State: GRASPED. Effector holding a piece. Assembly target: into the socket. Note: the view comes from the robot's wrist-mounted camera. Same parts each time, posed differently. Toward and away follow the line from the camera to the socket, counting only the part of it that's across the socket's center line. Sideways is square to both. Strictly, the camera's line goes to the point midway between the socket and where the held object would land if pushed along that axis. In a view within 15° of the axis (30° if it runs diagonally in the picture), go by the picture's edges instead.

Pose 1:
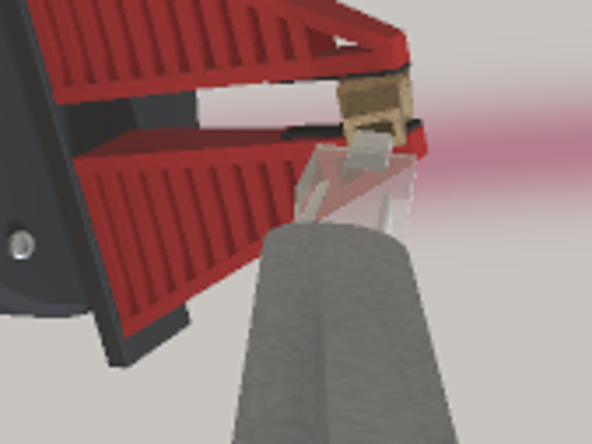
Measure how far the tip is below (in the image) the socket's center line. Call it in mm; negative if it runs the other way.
0
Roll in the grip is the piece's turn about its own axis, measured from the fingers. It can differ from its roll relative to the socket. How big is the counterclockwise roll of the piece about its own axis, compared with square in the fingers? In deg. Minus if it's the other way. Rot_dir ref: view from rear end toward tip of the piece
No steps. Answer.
0
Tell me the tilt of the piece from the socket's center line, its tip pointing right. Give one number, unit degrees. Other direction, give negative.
4
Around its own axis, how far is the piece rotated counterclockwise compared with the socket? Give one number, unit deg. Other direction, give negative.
-18
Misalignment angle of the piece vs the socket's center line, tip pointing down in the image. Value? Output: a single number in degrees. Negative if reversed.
1
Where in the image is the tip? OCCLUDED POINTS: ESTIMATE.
(374, 139)
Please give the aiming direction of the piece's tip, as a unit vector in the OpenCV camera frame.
[0.12, -0.32, 0.94]

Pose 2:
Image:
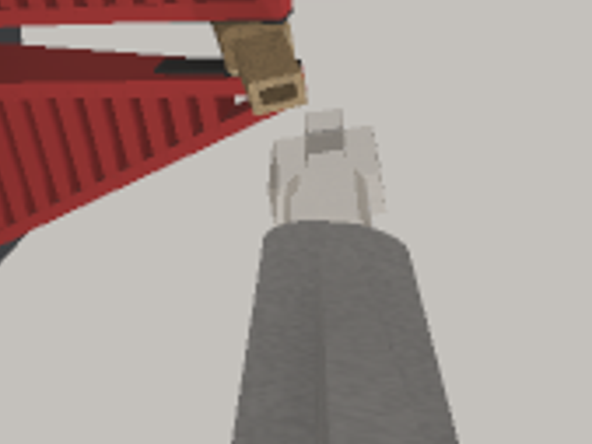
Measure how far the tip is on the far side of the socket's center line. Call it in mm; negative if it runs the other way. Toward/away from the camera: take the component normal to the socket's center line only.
0
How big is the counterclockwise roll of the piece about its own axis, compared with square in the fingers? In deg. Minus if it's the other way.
14
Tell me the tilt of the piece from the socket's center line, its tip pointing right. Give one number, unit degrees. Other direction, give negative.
6
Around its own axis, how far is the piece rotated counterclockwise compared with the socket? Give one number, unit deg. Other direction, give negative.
0
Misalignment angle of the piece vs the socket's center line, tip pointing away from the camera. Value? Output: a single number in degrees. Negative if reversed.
15
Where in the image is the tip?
(324, 118)
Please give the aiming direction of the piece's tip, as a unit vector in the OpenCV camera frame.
[0.00, -0.36, 0.93]

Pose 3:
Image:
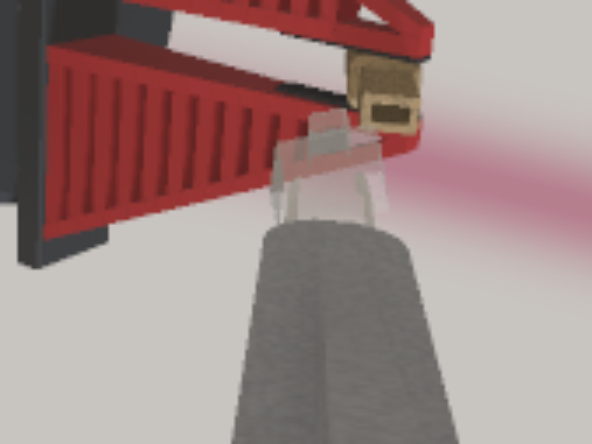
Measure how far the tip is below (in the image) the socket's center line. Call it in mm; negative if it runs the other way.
0
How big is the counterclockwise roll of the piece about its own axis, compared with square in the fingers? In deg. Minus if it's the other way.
17
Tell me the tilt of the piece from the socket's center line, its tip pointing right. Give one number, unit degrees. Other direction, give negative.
0
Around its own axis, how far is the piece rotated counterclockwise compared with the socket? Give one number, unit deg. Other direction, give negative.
17
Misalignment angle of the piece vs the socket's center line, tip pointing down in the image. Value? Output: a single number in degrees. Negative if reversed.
0
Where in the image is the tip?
(329, 118)
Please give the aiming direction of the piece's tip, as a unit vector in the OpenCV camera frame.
[0.01, -0.36, 0.93]

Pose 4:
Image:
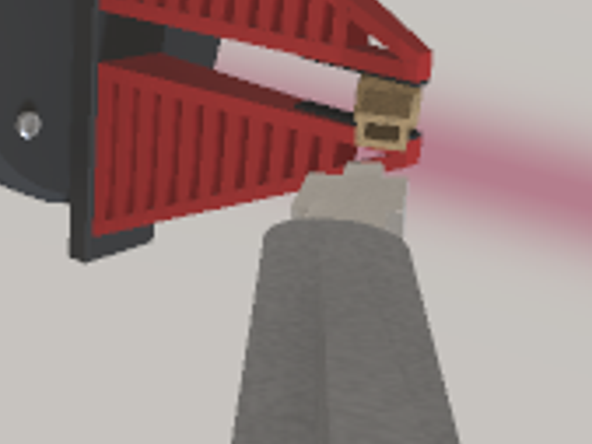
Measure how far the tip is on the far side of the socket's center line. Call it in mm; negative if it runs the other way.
-1
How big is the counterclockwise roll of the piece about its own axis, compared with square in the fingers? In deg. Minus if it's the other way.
5
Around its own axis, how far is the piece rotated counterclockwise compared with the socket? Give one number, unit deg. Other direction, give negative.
5
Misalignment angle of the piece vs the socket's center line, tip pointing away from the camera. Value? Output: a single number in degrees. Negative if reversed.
6
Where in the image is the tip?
(364, 170)
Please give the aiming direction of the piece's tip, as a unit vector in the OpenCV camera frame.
[0.10, -0.25, 0.96]

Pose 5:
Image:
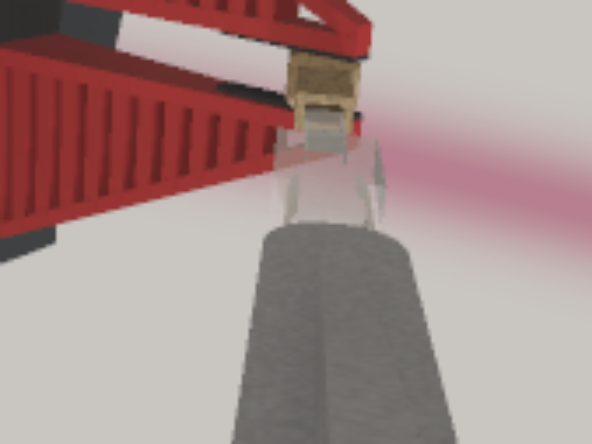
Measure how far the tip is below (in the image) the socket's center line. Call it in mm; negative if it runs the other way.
0
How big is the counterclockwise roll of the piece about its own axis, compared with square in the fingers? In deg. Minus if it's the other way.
0
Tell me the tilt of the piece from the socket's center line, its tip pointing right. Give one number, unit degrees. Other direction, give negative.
0
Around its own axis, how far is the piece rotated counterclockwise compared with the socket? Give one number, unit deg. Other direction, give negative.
0
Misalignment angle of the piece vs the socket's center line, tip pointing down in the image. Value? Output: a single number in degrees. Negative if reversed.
0
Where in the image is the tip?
(324, 118)
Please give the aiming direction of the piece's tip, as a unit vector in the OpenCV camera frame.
[0.00, -0.36, 0.93]

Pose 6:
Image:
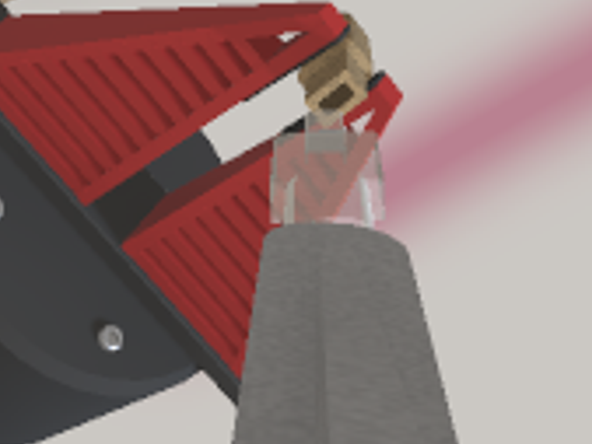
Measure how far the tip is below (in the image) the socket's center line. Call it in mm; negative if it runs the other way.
-1
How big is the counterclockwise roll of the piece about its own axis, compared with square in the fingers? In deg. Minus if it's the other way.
8
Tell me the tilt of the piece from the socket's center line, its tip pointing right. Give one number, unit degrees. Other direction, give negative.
-1
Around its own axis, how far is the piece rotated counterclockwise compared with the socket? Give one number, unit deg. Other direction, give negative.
-36
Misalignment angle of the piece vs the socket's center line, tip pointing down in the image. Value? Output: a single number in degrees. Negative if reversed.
-1
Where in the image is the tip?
(324, 118)
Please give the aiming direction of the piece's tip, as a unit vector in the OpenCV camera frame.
[0.00, -0.36, 0.93]
